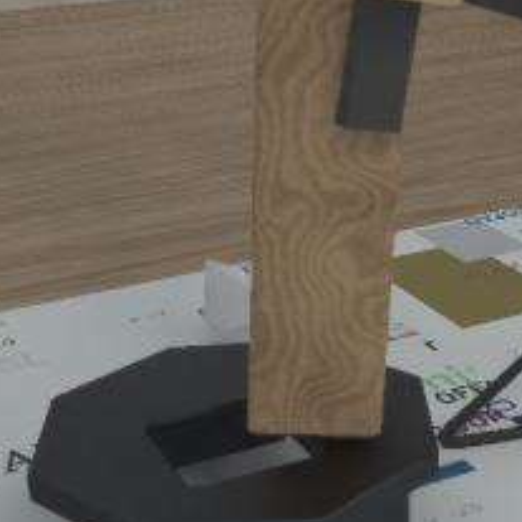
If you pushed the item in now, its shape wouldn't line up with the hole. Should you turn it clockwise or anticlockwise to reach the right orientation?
Turn it anticlockwise.
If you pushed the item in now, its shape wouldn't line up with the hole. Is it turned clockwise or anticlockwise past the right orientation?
It's turned clockwise past it.
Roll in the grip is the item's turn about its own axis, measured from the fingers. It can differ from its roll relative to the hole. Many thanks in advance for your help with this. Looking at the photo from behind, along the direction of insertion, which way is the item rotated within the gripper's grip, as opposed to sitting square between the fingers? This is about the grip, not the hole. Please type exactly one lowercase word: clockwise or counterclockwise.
clockwise
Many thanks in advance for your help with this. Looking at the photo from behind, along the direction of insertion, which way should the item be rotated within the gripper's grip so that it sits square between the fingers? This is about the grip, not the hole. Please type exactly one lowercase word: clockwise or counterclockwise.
counterclockwise
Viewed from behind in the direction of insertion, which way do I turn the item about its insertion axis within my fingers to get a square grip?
Anticlockwise
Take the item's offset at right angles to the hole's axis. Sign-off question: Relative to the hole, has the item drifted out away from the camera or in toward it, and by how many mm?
Out away from the camera, 7.1 mm
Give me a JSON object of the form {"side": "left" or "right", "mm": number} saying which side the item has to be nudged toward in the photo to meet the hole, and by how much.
{"side": "left", "mm": 18.2}
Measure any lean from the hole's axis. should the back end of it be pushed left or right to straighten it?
left
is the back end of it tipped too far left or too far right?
right
